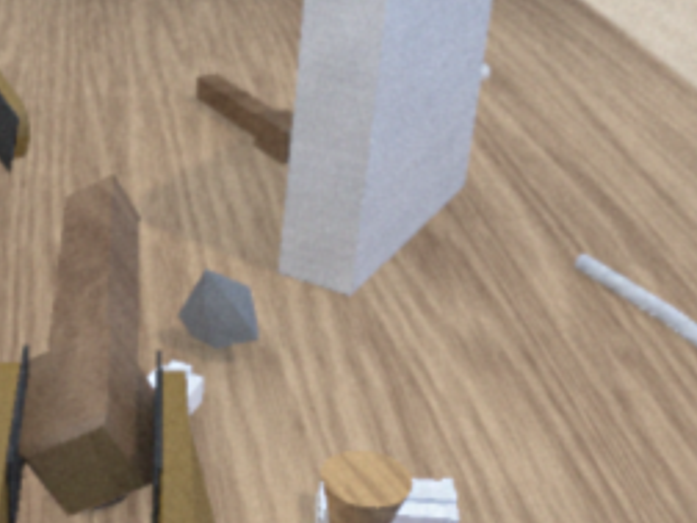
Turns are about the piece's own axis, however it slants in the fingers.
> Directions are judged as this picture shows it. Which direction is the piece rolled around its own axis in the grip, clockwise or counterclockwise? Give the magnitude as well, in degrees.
counterclockwise, 30.6°
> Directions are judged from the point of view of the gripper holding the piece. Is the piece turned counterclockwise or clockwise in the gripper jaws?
counterclockwise
